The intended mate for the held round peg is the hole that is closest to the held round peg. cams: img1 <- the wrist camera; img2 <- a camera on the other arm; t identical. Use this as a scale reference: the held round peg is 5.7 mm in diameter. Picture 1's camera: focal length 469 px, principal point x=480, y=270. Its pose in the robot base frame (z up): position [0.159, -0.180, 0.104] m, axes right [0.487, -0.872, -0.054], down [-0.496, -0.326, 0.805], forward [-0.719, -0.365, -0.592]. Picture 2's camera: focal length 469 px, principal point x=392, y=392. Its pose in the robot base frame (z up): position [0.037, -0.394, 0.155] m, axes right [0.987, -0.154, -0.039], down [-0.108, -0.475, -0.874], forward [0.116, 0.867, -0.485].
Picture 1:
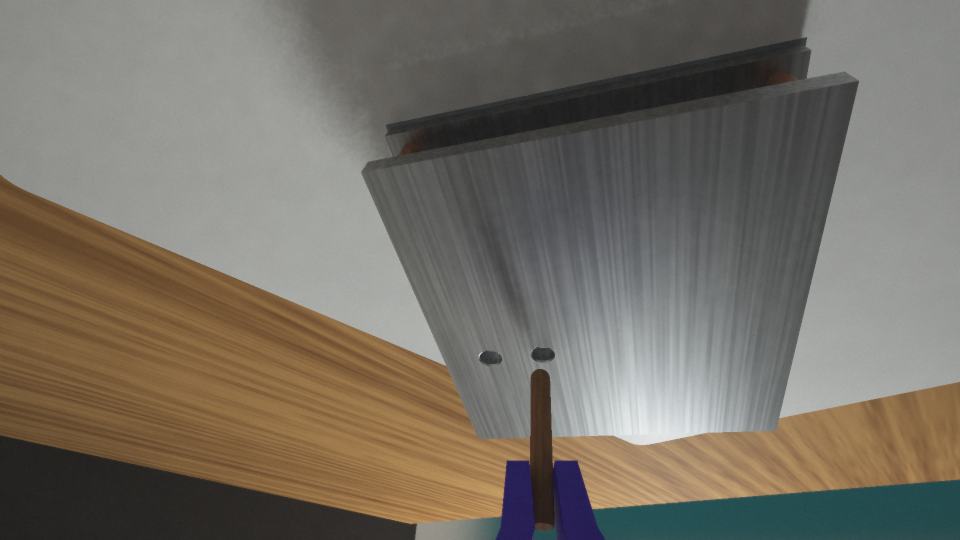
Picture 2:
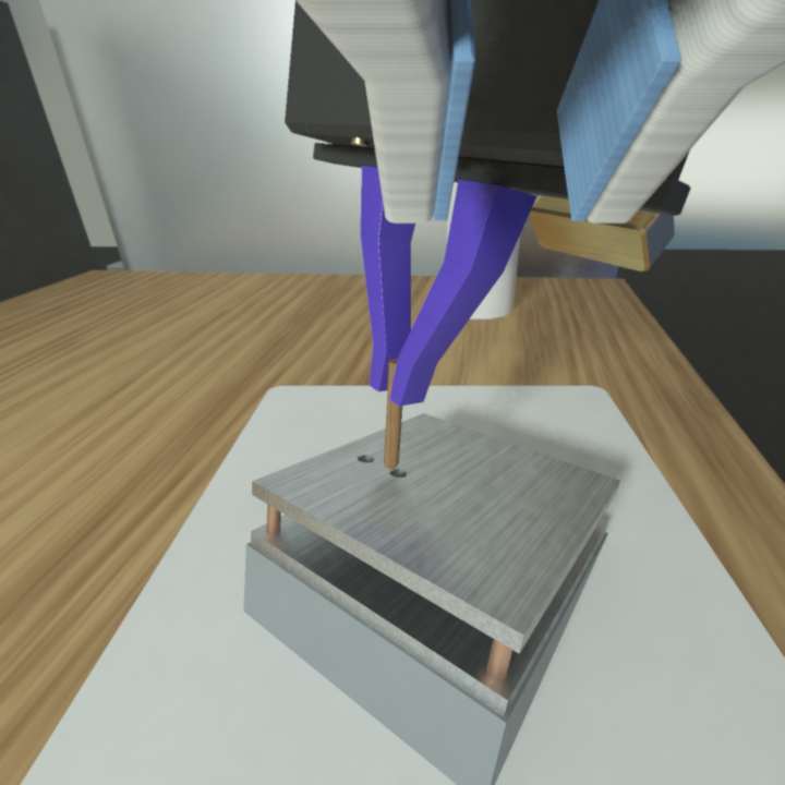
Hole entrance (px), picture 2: x=398, y=473
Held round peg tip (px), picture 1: x=540, y=370
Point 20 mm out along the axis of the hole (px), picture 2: x=404, y=424
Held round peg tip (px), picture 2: x=391, y=467
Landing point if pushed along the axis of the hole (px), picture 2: x=390, y=474
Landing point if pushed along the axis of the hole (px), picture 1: x=540, y=362
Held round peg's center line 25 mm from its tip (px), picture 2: x=394, y=407
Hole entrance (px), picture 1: x=542, y=354
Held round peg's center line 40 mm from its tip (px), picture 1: x=542, y=517
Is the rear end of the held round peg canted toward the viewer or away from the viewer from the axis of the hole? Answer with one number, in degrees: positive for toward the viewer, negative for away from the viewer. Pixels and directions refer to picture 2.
+6
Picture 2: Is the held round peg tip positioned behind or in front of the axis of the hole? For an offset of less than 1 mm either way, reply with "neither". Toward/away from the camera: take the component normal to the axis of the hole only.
In front
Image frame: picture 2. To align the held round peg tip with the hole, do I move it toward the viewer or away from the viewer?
Away
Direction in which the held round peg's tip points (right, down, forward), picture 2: [-0.05, 0.92, 0.39]
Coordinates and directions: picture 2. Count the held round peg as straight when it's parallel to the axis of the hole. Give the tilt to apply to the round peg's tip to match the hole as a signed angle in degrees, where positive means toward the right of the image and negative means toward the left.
-3°
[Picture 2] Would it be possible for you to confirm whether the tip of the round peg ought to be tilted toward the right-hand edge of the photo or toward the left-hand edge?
It ought to be tilted toward the left-hand edge.
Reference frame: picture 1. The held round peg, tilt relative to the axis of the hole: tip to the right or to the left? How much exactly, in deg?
Left, 2°
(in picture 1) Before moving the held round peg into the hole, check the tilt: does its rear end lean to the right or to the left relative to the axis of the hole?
Right
